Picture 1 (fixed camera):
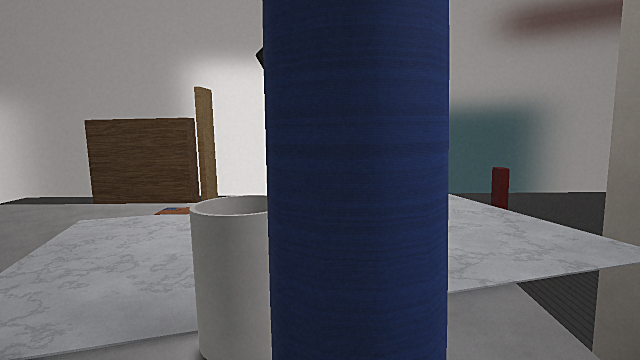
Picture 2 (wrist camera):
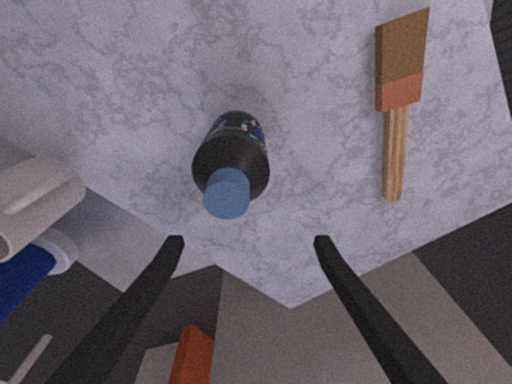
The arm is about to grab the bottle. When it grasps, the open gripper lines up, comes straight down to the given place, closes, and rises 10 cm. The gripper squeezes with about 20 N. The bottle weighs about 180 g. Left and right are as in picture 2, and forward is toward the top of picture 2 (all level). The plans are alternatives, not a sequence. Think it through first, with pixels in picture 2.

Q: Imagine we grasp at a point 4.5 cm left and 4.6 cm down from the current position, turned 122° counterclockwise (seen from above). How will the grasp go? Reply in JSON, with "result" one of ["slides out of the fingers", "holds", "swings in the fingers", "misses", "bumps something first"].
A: Open fingertips: (153, 157) and (219, 227)
Their height above the table: 9.3 cm
Way in: clear.
Between the pads: nothing. They close 0.8 cm to the side of it.
Answer: {"result": "misses"}

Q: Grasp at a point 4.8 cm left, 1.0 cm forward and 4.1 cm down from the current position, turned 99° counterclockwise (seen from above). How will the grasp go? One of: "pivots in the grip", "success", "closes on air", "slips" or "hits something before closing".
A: Open fingertips: (161, 138) and (196, 227)
Their height above the table: 9.8 cm
Way in: clear.
Between the pads: nothing. They close 1.3 cm to the side of it.
Answer: closes on air
